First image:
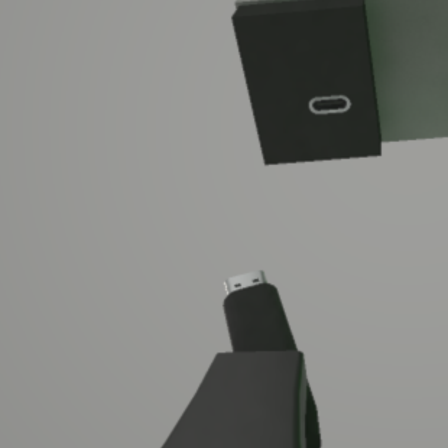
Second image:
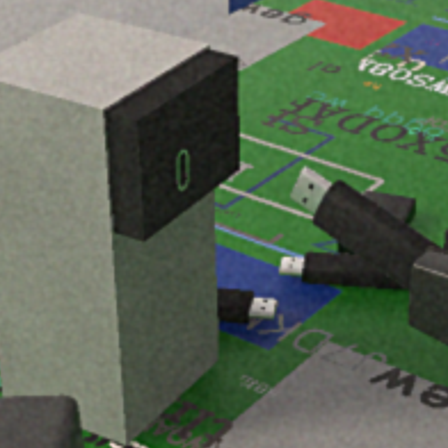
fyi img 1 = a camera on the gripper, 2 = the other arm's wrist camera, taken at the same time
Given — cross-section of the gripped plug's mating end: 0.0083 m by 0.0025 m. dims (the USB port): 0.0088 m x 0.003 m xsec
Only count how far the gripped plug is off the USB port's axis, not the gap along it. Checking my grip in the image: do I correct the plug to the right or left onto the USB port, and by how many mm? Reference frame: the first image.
Right, 8.8 mm
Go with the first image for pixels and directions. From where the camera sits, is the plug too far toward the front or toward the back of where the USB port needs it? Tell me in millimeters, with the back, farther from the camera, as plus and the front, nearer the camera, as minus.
+23.3 mm
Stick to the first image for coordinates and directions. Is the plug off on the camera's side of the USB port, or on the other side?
the other side
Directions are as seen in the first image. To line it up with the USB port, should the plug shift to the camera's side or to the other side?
the camera's side
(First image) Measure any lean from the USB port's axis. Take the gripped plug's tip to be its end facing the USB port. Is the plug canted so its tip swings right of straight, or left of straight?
Left
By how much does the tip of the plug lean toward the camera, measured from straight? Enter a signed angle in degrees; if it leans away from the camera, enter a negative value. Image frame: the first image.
-8°
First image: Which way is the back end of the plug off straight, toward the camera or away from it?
Toward the camera, by 8°.
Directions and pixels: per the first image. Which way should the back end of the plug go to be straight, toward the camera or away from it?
Away from the camera, by 8°.
